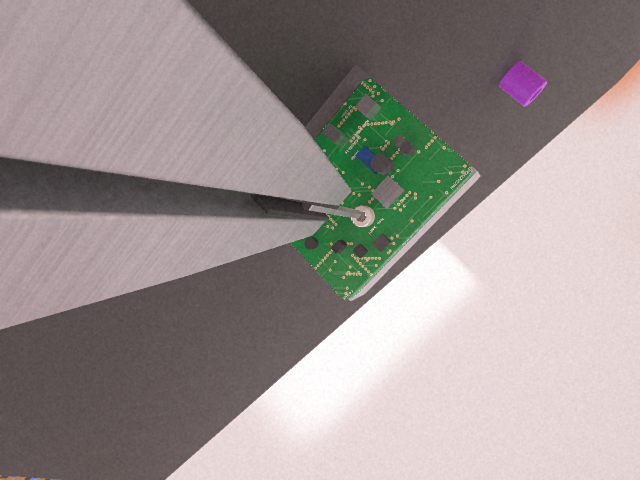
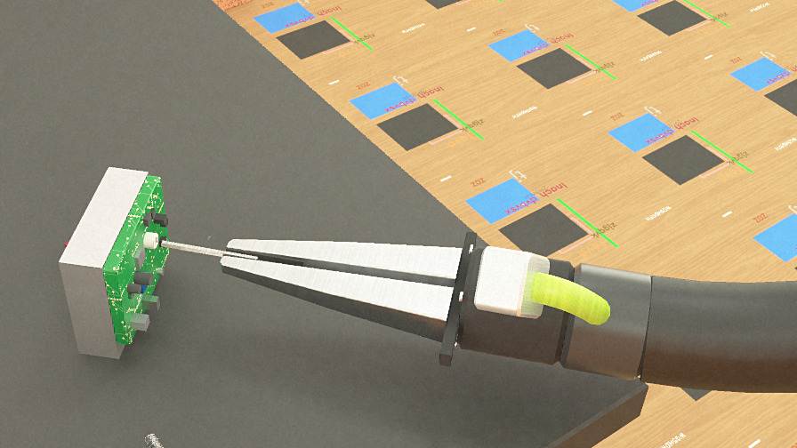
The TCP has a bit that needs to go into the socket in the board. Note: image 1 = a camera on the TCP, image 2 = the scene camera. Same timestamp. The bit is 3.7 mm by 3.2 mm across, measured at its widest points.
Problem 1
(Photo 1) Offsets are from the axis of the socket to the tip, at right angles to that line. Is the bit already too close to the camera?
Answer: No

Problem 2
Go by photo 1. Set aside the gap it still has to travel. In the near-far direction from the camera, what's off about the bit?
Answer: It's too far from the camera.

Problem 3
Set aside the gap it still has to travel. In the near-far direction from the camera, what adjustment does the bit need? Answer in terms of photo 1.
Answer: Move it nearer the camera.

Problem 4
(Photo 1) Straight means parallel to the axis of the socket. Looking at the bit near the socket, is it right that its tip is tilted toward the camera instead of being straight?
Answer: No

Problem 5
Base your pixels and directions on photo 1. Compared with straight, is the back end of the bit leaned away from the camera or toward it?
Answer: Toward the camera

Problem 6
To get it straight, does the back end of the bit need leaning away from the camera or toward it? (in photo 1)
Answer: Away from the camera

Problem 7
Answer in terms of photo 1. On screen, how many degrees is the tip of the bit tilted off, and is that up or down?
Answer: 2.3°, down

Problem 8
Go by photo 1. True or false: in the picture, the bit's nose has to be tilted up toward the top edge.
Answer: True

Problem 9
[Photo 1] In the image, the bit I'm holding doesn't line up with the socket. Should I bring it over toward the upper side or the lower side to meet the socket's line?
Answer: lower
